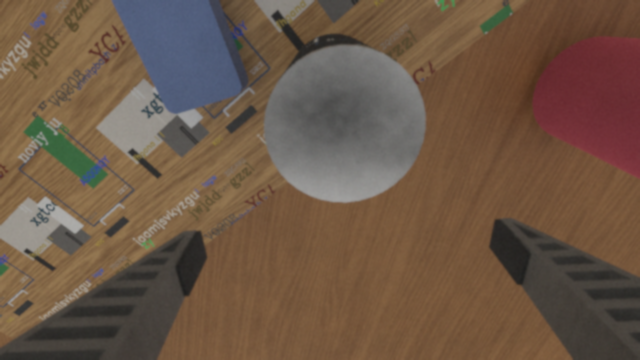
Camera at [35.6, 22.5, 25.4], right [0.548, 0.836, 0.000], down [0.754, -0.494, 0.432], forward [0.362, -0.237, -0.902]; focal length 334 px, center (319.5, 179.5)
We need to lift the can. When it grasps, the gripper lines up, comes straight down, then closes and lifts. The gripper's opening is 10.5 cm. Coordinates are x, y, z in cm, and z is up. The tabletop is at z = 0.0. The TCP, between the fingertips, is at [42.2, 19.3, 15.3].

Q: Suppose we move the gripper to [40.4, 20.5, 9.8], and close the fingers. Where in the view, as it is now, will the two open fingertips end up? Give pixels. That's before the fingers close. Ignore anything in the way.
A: [232, 140] and [448, 131]

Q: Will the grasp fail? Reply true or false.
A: false
